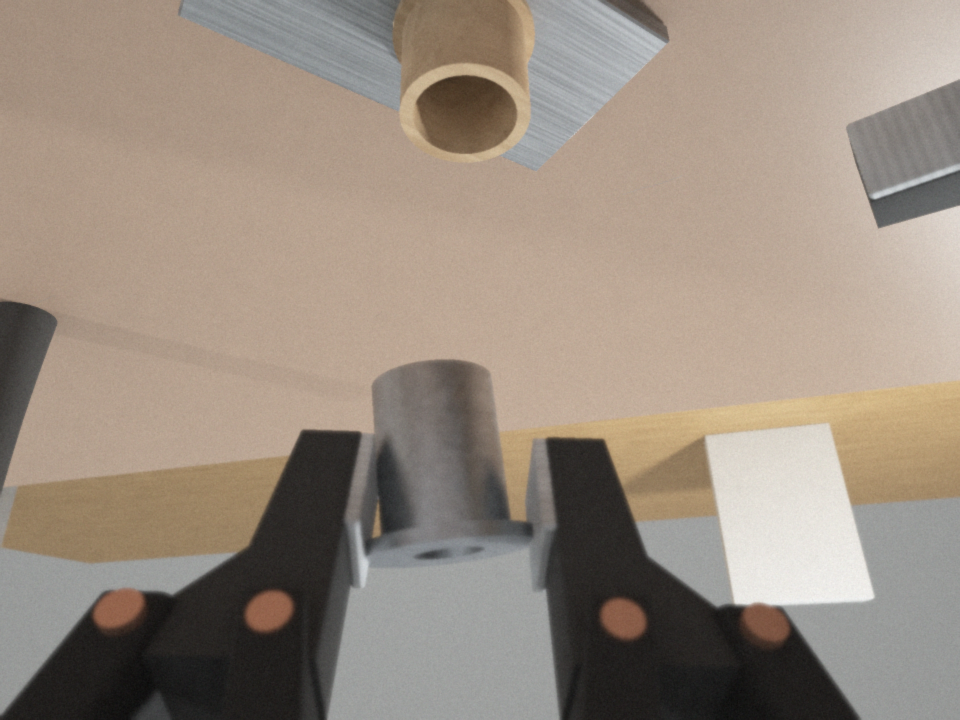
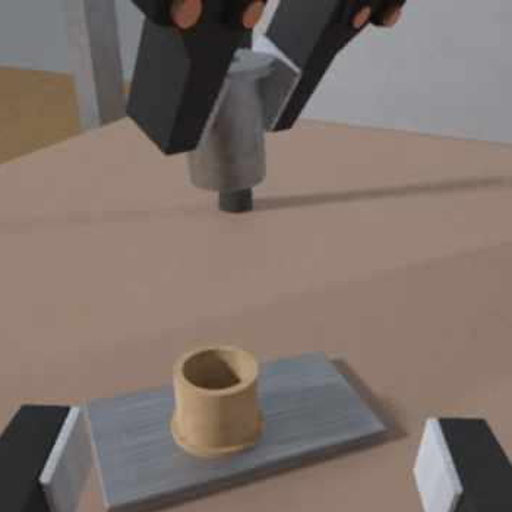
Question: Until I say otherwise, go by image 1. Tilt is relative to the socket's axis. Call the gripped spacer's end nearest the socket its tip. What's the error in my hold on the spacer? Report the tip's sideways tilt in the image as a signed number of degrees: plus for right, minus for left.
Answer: -6°
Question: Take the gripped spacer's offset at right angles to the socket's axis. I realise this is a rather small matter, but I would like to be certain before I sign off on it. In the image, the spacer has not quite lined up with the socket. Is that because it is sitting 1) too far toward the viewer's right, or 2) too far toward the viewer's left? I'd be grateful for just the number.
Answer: 2
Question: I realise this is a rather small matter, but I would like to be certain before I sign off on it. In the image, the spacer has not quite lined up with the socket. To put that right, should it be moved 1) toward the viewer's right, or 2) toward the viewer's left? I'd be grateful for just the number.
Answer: 1
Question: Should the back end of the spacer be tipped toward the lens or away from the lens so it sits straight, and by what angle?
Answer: Toward the lens, 2°
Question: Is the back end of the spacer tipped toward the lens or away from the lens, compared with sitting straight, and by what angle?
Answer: Away from the lens, 2°
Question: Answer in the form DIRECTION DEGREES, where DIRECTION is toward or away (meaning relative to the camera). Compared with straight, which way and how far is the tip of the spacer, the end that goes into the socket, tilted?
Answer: toward 2
